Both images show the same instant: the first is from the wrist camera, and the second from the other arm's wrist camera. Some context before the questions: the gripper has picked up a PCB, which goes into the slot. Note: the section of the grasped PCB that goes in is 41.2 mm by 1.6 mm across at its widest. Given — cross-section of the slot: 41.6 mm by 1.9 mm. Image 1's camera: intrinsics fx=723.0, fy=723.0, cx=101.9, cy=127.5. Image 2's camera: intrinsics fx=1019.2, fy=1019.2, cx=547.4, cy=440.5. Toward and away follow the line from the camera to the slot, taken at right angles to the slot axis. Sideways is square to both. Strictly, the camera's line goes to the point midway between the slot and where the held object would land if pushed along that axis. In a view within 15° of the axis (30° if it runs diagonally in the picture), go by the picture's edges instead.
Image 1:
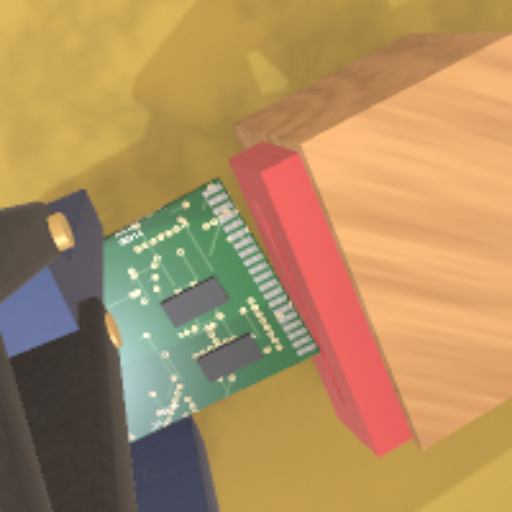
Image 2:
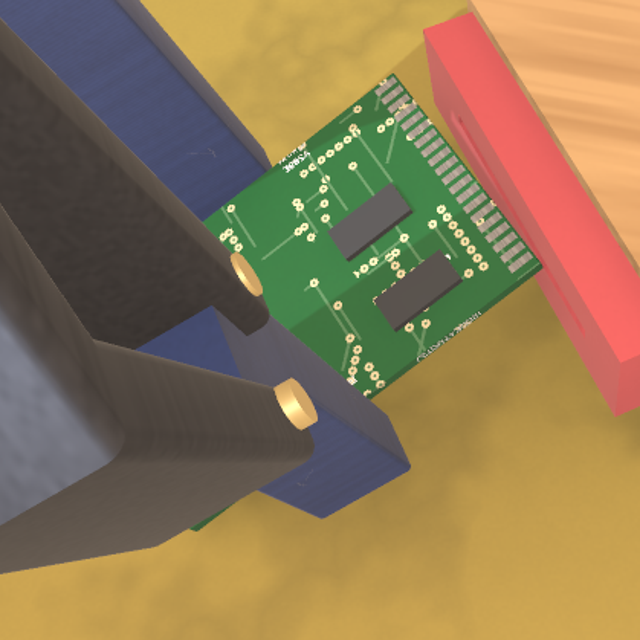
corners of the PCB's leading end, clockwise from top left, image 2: (393, 73), (540, 261), (543, 266), (398, 79)
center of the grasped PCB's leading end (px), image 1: (271, 266)
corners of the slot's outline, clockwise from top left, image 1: (264, 218), (268, 220), (345, 402), (339, 398)
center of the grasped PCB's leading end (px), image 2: (465, 165)
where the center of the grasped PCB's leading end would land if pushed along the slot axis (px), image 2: (483, 158)
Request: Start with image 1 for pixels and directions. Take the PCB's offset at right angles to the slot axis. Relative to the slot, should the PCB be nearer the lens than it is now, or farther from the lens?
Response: Farther
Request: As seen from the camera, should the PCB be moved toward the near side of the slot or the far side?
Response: far
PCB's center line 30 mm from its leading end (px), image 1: (133, 335)
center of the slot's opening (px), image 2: (518, 220)
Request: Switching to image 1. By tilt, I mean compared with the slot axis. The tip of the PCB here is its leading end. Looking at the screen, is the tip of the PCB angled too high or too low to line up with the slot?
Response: Too low
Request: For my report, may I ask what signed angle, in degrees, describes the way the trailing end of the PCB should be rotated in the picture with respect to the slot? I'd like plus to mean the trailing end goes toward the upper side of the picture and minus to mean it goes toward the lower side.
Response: -3°
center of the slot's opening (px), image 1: (305, 312)
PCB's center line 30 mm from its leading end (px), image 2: (301, 292)
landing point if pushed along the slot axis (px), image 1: (283, 259)
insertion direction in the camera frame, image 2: [0.90, -0.40, 0.17]
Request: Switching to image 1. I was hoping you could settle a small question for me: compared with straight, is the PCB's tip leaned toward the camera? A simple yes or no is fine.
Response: Yes
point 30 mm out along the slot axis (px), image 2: (317, 300)
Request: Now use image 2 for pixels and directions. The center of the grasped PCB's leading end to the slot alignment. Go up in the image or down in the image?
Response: down
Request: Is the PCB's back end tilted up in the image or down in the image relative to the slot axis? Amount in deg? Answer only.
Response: down, 16 deg
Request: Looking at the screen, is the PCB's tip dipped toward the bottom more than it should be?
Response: No
